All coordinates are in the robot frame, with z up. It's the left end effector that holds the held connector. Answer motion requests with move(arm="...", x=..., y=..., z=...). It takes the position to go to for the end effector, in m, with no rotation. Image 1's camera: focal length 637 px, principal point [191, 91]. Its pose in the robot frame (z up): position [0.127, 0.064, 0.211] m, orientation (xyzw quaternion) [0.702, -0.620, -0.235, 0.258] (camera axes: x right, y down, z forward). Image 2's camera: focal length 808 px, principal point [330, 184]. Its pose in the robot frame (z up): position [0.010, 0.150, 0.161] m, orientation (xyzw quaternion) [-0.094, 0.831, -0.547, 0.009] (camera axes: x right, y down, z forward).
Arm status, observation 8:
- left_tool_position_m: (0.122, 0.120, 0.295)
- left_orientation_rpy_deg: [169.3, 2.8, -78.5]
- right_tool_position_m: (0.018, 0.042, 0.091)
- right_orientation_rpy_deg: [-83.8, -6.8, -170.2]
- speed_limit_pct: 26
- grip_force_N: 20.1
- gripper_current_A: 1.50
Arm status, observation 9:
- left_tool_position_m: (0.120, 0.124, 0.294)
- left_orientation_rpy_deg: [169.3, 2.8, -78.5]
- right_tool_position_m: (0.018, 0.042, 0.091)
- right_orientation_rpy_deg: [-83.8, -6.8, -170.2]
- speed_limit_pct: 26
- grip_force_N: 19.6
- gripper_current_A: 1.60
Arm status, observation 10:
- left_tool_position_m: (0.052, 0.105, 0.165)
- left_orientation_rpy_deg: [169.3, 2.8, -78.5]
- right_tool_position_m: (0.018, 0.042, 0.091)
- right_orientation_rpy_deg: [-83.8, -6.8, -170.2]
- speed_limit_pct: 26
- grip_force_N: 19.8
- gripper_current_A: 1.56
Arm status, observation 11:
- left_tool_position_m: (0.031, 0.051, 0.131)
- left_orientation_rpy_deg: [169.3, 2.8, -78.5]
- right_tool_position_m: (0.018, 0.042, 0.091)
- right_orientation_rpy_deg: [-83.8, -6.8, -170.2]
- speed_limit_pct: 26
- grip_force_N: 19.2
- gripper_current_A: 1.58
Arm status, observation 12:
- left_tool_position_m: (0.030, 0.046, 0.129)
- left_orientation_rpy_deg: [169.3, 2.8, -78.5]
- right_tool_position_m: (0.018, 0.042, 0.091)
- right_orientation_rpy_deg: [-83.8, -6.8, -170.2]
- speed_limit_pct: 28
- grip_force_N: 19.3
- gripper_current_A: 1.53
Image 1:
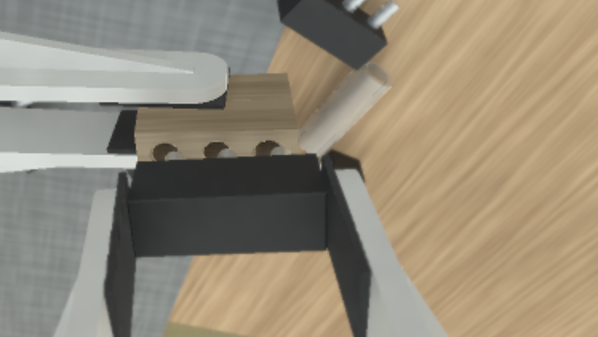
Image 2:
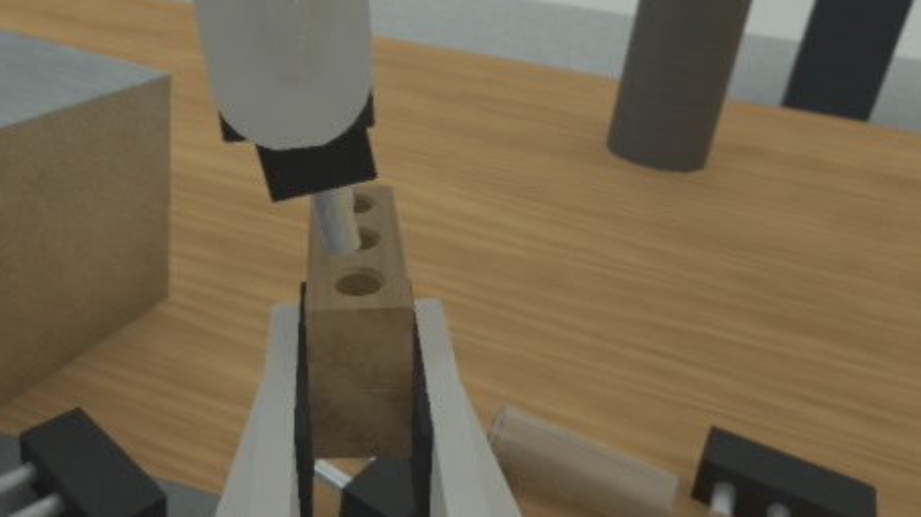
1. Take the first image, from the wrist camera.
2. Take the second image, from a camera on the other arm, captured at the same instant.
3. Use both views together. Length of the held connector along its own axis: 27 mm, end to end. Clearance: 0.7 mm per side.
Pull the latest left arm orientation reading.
[169.3, 2.8, -78.5]
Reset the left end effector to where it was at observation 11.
move(arm="left", x=0.031, y=0.051, z=0.131)
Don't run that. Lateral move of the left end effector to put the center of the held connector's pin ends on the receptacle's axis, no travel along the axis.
move(arm="left", x=0.027, y=0.048, z=0.129)
